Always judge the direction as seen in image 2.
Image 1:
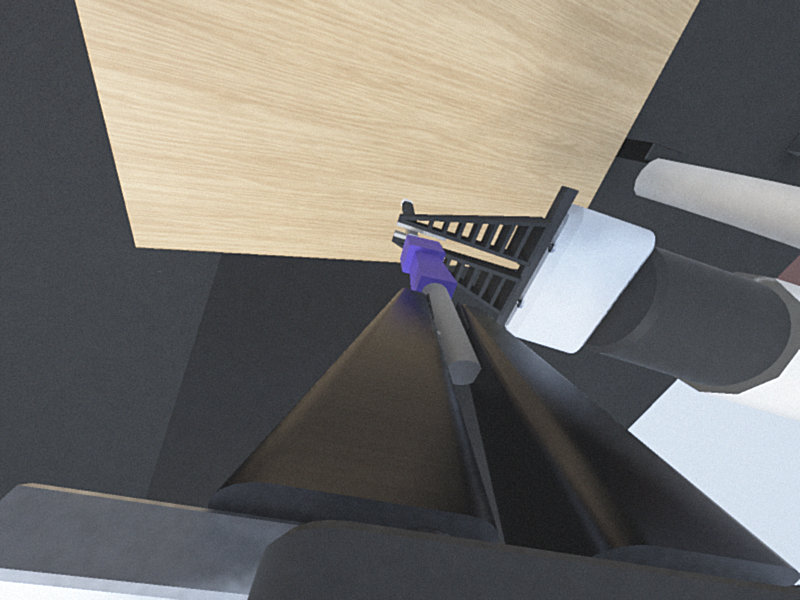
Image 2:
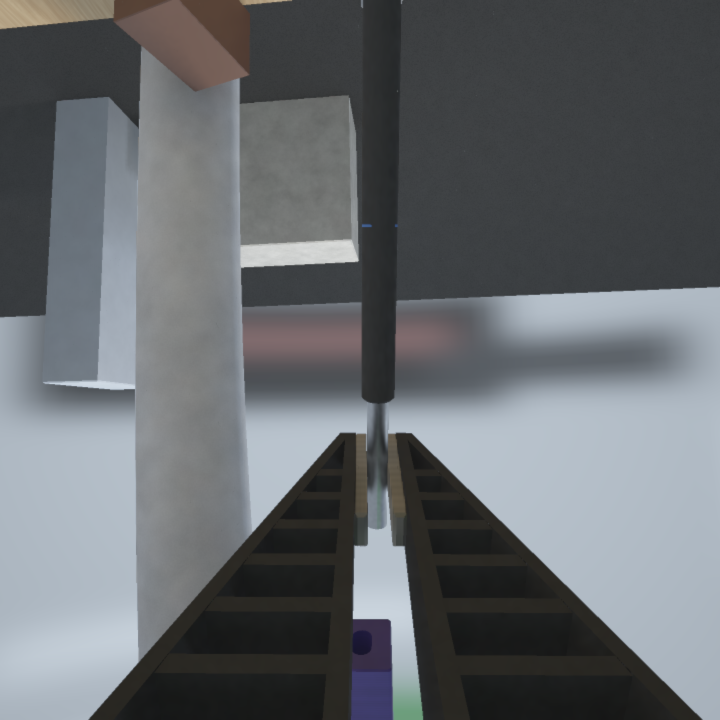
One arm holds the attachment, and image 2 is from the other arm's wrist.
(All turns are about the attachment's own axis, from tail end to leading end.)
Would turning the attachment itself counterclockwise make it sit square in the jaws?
yes
